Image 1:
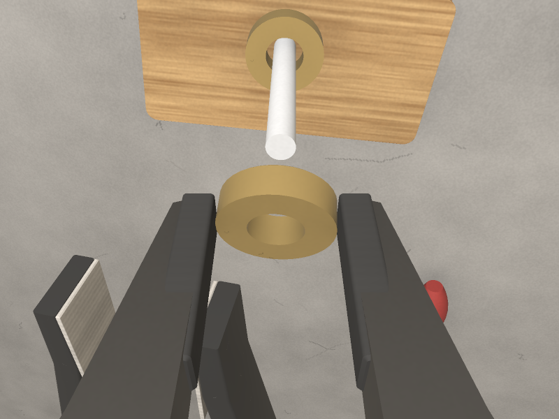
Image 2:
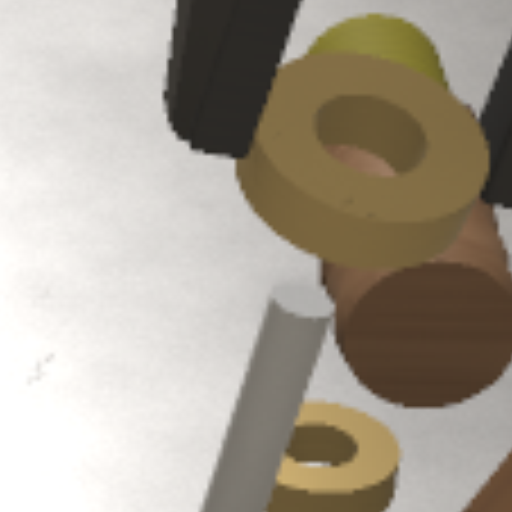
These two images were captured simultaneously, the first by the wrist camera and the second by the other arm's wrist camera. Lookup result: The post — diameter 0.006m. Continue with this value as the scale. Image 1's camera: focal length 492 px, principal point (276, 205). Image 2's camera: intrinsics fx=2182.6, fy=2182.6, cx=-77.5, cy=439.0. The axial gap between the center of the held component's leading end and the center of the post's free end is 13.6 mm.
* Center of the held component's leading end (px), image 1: (278, 200)
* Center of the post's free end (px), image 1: (280, 147)
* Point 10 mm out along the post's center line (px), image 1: (279, 177)
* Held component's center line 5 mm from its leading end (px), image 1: (276, 224)
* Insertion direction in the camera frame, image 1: [0.03, -0.64, 0.77]
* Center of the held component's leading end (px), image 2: (350, 185)
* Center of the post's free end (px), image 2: (303, 300)
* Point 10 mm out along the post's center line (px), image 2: (334, 207)
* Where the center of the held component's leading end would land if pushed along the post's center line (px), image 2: (306, 314)
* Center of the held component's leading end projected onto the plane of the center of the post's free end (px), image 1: (280, 157)
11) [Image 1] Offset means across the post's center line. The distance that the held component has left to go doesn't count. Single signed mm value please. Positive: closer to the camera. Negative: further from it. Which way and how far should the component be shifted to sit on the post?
2.5
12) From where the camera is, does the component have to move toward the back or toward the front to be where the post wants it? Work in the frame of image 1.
front
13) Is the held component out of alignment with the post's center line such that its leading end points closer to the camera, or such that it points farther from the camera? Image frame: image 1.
Closer
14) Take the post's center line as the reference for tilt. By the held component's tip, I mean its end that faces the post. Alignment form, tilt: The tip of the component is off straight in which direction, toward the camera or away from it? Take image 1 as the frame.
The tip is off straight by 16° toward the camera.
